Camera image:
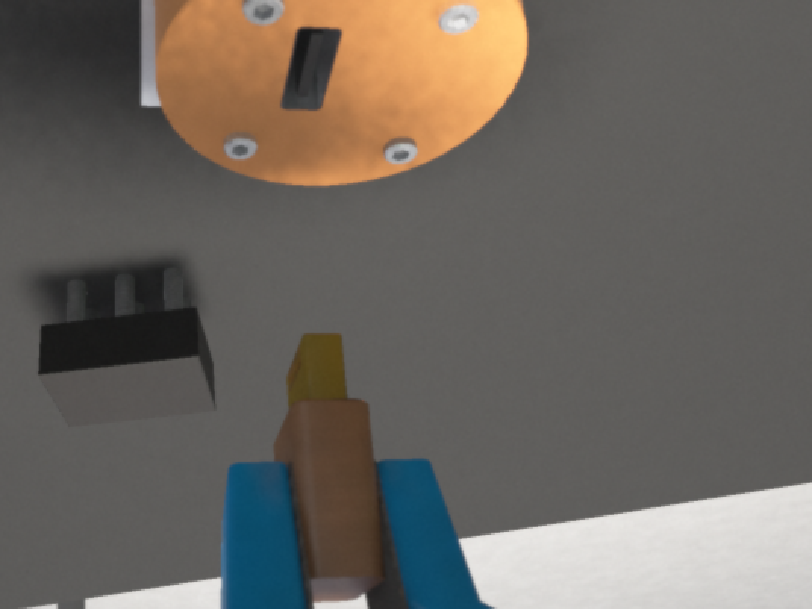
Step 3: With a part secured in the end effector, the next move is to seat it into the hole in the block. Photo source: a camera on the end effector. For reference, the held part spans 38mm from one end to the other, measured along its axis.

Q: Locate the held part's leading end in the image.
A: (312, 356)
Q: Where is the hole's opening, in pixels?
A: (309, 70)
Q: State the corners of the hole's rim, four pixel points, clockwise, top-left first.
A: (299, 27), (341, 29), (319, 109), (281, 107)
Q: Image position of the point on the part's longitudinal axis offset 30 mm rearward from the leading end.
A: (327, 540)
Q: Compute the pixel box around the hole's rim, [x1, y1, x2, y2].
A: [281, 27, 341, 109]
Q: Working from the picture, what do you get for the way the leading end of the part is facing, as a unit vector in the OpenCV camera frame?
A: [-0.05, -0.94, 0.33]
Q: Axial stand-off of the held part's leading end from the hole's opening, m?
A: 0.042 m
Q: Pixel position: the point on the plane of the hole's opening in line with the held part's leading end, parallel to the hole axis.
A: (296, 134)
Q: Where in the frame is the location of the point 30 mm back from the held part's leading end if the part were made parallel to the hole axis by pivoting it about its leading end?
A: (325, 540)
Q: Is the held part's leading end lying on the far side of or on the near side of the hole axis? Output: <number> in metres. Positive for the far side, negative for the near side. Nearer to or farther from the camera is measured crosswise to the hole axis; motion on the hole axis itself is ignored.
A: 0.016
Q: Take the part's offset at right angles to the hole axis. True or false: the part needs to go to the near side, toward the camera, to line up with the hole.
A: True
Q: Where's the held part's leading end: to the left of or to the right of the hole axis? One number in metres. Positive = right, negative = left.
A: -0.003
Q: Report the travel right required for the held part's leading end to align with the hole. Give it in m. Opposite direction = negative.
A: 0.003
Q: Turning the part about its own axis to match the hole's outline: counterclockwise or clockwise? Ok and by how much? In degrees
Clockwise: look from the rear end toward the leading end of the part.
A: 0 degrees
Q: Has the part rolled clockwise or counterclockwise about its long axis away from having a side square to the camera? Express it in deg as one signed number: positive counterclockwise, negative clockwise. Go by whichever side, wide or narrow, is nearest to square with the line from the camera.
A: -12
